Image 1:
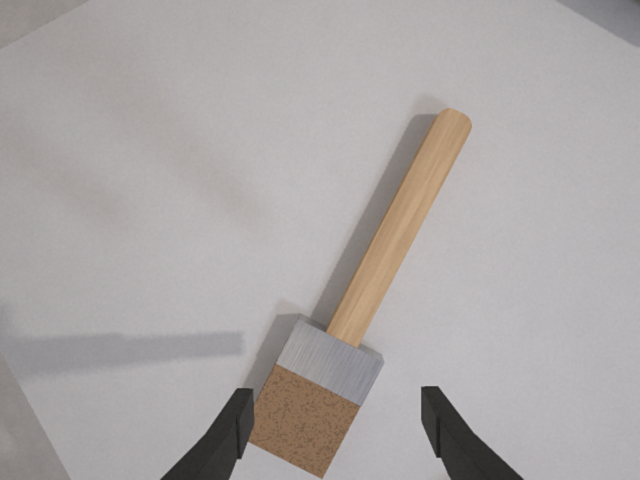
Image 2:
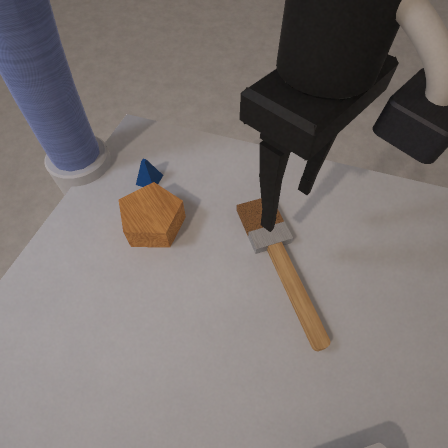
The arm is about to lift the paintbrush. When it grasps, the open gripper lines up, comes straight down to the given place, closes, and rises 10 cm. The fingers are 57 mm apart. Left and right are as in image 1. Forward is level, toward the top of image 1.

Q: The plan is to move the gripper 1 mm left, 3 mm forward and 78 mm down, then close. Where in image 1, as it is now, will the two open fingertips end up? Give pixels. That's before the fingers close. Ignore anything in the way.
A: (278, 331) and (387, 330)

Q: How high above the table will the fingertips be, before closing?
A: 6 mm

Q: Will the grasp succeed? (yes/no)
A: yes
